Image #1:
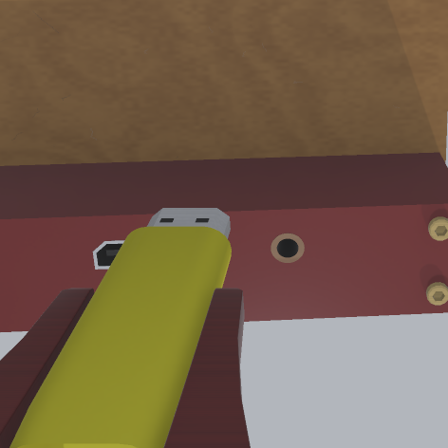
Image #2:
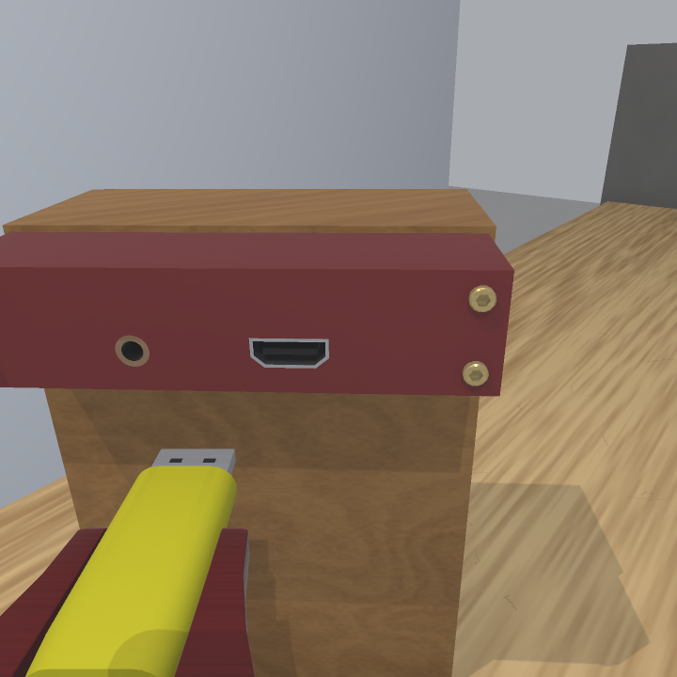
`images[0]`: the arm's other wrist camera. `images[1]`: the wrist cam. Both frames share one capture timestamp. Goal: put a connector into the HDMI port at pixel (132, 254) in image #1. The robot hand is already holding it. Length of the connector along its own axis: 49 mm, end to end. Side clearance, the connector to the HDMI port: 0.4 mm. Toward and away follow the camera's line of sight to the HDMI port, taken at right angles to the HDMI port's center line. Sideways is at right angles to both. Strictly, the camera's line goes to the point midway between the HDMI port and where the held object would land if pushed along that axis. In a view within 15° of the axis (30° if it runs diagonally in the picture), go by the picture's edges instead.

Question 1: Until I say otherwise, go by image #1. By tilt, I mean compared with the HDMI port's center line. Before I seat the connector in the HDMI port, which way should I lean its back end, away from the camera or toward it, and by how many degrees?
Toward the camera, by 5 degrees.
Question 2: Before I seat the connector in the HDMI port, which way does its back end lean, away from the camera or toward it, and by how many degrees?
Away from the camera, by 5 degrees.
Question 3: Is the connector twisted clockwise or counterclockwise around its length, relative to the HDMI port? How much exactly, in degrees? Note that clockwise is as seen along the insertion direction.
0°
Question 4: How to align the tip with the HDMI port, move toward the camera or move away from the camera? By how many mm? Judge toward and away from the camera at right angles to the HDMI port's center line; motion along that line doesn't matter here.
away, 21.3 mm
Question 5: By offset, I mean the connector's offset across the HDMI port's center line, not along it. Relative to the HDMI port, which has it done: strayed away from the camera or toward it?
toward
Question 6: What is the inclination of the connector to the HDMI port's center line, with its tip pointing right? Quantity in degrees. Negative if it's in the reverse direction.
1
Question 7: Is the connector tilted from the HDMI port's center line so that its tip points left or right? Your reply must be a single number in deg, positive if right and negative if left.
1
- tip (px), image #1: [191, 218]
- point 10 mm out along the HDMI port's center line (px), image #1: [118, 282]
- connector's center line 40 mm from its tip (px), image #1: [113, 401]
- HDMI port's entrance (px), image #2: [289, 353]
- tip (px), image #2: [199, 458]
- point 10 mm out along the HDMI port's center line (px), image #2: [281, 376]
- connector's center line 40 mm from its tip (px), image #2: [125, 629]
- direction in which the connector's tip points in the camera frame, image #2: [0.00, -0.35, 0.94]
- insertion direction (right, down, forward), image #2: [0.05, -0.41, 0.91]
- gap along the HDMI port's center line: 14.5 mm
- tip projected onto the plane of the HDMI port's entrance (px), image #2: [218, 417]
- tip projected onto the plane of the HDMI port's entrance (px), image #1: [204, 183]
